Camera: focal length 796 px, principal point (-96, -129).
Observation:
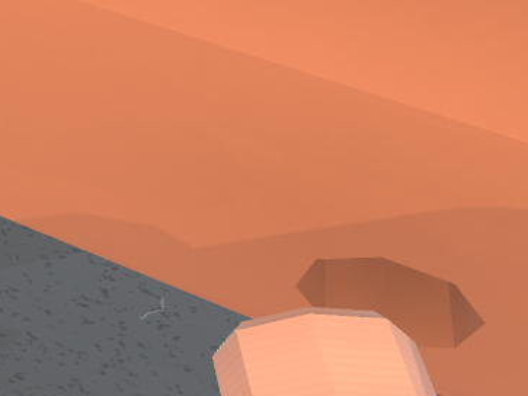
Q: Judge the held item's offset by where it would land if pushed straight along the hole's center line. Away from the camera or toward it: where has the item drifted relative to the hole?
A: Toward it
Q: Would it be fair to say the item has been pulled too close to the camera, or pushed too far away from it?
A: pulled
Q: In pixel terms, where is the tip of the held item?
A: (307, 338)
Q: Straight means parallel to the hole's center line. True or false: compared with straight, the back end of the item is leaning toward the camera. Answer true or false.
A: false
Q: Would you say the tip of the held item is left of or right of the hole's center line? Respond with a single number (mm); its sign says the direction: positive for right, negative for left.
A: -7.1
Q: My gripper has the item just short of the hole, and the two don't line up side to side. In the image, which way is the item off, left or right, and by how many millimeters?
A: Left, 7.1 mm
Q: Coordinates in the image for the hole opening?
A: (385, 303)
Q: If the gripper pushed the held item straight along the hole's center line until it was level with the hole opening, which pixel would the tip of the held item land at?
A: (311, 205)
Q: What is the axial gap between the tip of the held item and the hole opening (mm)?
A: 14.3 mm
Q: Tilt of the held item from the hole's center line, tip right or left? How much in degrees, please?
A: Left, 19°
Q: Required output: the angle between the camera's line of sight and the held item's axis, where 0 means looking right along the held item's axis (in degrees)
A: 72°
